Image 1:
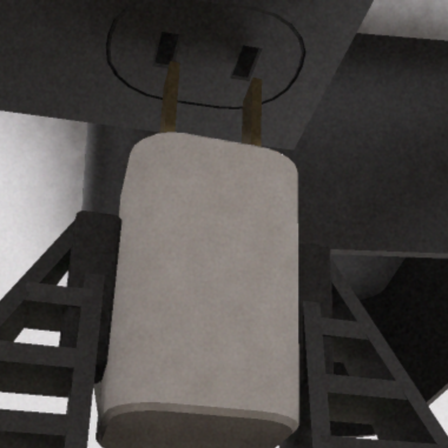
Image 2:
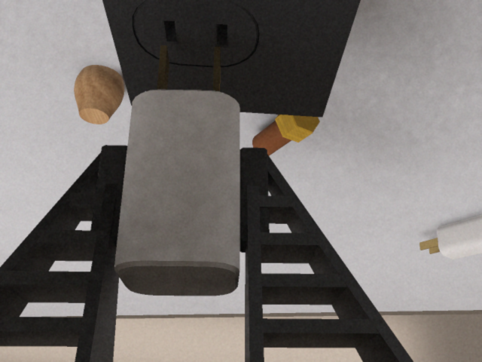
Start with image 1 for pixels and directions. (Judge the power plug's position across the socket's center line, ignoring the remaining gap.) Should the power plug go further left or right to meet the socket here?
left
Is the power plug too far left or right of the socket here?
right
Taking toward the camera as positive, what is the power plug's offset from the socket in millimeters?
1 mm
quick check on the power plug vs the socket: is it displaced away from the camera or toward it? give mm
toward the camera, 1 mm
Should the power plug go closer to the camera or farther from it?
Farther
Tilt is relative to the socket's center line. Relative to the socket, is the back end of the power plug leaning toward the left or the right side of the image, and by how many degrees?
Toward the left side, 3 degrees
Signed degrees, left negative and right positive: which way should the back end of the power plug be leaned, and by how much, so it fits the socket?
+3°
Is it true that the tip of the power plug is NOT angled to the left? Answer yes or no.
yes
